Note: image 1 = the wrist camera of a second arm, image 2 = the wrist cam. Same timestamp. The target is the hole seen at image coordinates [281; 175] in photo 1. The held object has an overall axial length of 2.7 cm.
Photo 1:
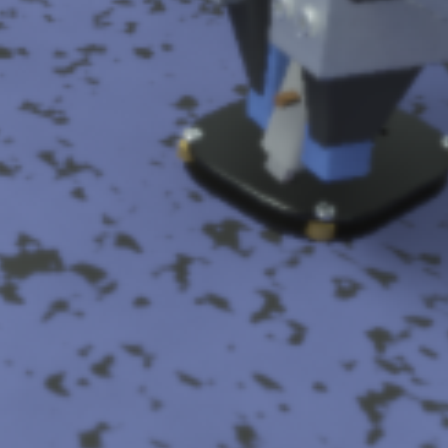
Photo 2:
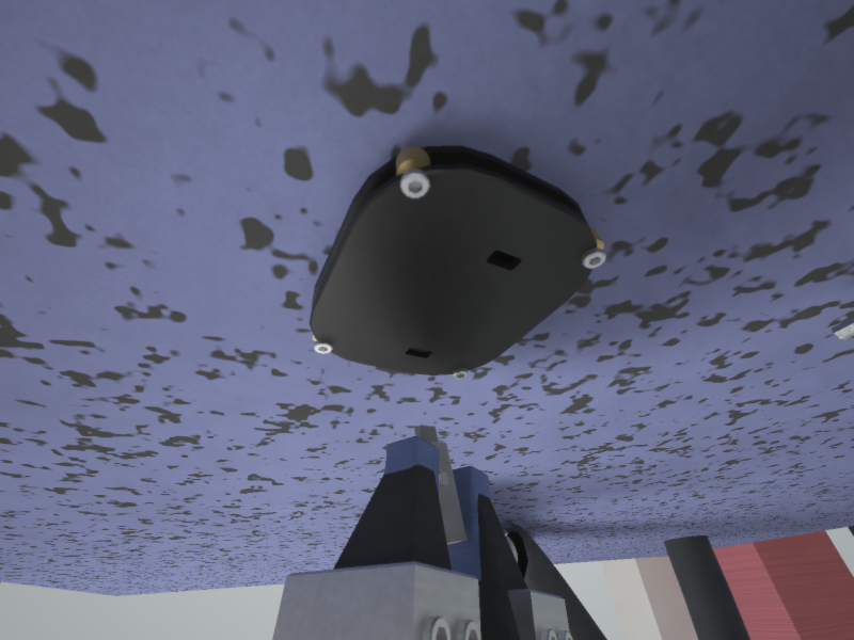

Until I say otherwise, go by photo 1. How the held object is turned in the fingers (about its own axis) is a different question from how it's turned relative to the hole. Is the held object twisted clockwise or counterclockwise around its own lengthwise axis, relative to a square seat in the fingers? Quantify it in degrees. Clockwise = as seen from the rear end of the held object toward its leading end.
counterclockwise, 16°

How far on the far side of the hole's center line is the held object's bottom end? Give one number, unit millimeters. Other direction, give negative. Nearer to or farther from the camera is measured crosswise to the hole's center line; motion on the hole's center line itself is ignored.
-18.3

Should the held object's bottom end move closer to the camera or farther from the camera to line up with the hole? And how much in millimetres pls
farther, 18.3 mm

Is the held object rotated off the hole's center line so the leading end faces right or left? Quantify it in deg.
left, 6°

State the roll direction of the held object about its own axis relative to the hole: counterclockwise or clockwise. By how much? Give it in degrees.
clockwise, 9°

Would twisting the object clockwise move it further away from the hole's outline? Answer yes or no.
Yes

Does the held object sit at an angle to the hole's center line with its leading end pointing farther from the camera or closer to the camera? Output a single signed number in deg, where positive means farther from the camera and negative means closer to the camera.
4

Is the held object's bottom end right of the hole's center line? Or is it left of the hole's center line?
left

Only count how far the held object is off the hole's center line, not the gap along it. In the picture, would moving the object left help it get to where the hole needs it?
No
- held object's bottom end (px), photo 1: [278, 173]
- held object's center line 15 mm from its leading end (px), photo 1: [301, 111]
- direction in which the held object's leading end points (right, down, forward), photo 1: [-0.12, 0.75, 0.65]
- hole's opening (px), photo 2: [418, 352]
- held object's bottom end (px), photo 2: [424, 427]
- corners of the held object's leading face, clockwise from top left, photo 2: [413, 428], [419, 425], [435, 426], [429, 429]
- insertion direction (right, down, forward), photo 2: [-0.08, -0.80, 0.59]
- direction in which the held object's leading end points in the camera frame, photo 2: [-0.18, -0.83, 0.53]
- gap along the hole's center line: 11.3 mm
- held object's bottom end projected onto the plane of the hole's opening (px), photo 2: [421, 387]
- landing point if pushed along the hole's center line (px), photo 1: [267, 220]
